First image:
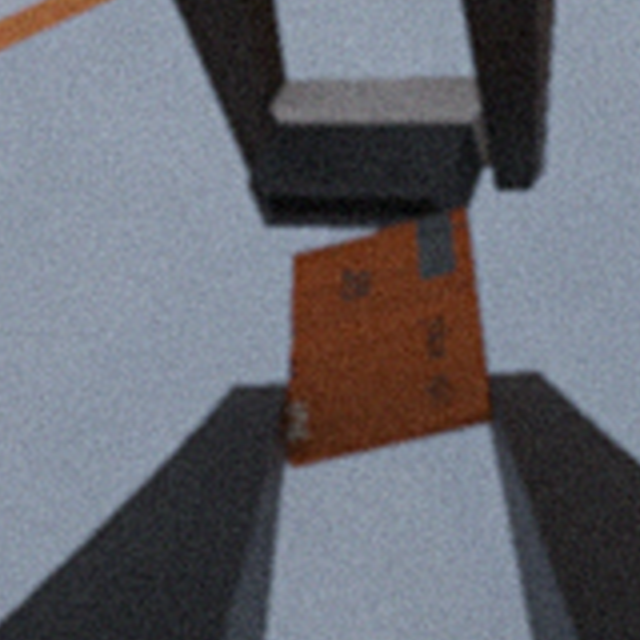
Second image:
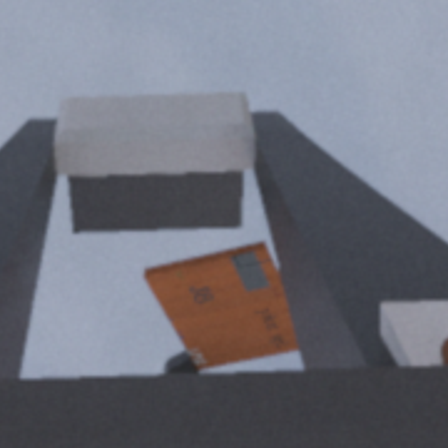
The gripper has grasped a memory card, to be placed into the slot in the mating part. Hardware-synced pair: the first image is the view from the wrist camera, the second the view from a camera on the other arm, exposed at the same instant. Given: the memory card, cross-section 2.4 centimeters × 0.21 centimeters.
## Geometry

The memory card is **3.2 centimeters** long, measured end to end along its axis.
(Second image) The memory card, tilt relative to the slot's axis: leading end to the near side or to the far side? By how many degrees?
5° to the near side
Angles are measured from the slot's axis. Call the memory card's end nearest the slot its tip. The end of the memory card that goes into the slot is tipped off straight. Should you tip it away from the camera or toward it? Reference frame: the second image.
away
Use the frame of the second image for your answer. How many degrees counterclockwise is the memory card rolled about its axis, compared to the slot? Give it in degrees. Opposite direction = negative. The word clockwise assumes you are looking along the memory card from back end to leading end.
3
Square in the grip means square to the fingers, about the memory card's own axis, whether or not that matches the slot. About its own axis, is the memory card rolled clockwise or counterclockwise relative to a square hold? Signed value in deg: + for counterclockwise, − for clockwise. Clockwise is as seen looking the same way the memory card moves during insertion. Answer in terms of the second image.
17
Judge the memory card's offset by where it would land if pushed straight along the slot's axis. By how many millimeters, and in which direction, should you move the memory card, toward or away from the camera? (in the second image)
3.0 mm away from the camera
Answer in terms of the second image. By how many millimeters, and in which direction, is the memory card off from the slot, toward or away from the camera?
3.0 mm toward the camera
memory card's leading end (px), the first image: [380, 235]
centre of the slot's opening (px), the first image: [349, 209]
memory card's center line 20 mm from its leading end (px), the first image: [385, 356]
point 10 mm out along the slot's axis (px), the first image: [325, 260]
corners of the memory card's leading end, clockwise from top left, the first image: [292, 252], [465, 207], [470, 217], [297, 262]
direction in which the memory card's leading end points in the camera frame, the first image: [-0.04, -0.63, 0.78]
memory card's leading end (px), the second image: [203, 258]
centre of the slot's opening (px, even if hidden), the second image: [156, 214]
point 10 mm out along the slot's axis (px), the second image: [158, 253]
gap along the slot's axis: 8.2 mm
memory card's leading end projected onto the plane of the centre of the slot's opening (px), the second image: [203, 226]
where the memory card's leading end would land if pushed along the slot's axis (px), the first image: [398, 192]
